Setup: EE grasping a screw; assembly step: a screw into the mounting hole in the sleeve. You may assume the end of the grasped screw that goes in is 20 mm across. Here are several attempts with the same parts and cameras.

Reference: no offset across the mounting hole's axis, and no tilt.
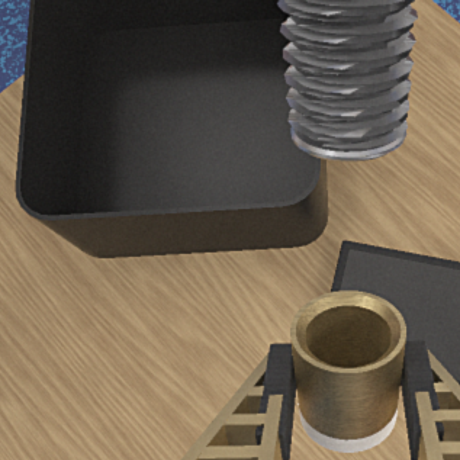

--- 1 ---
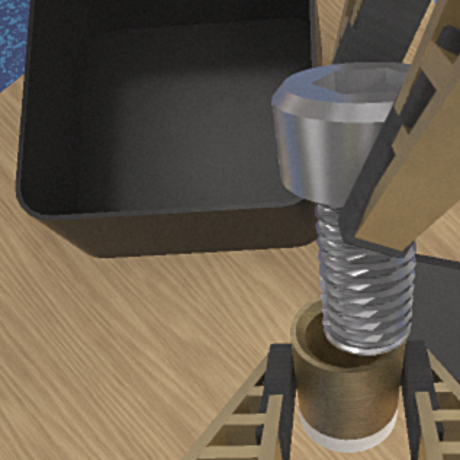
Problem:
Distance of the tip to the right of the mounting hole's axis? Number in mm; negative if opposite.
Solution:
4.3
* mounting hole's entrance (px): (348, 328)
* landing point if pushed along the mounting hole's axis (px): (366, 338)

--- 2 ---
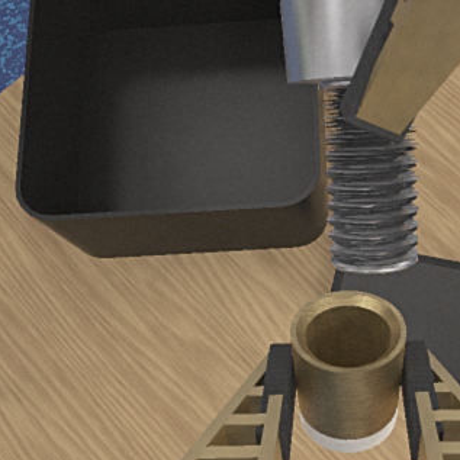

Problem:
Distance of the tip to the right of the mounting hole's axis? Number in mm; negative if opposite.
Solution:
5.5
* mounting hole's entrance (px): (348, 328)
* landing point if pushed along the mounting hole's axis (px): (371, 309)

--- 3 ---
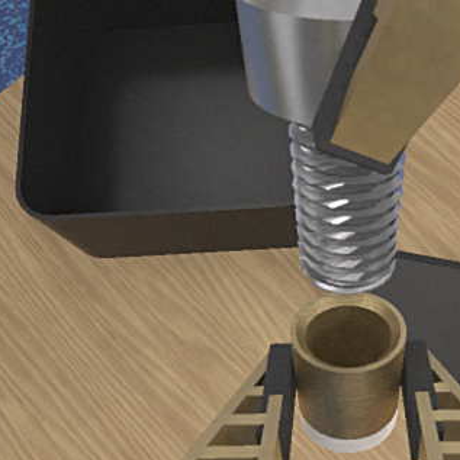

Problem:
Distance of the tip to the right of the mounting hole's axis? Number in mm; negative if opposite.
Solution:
-0.1
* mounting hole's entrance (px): (348, 328)
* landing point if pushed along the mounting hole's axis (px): (347, 328)

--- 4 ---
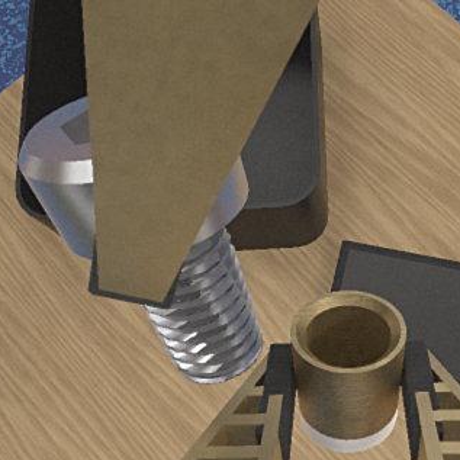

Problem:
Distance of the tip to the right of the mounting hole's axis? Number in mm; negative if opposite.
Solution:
-29.0
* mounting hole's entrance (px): (348, 328)
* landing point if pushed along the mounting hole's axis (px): (222, 358)

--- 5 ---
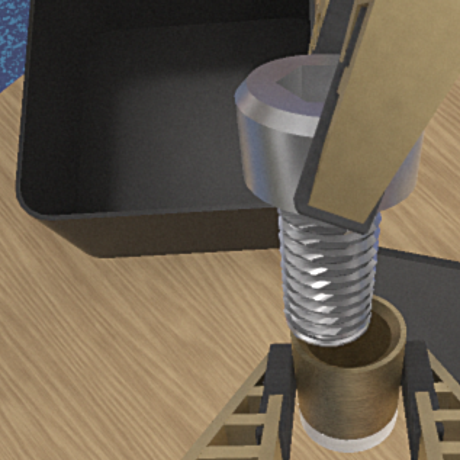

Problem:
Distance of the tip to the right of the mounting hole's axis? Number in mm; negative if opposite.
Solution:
-4.7
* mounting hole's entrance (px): (348, 328)
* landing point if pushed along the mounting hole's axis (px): (328, 327)

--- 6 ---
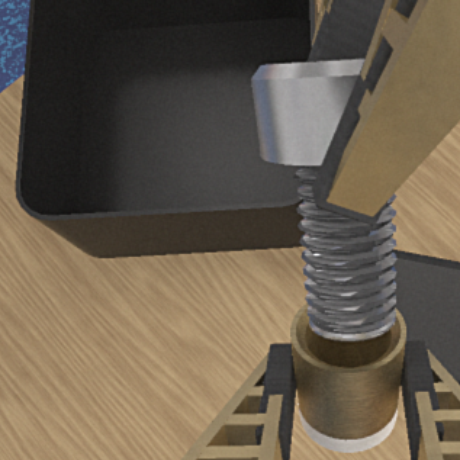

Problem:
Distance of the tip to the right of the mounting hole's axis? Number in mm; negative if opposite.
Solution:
0.9
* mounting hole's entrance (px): (348, 328)
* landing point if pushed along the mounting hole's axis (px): (352, 337)

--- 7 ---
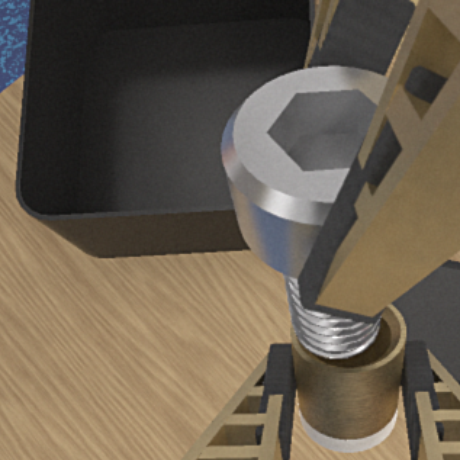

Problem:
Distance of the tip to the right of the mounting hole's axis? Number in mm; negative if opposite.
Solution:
-2.7
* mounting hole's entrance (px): (348, 328)
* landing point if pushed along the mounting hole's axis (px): (336, 336)
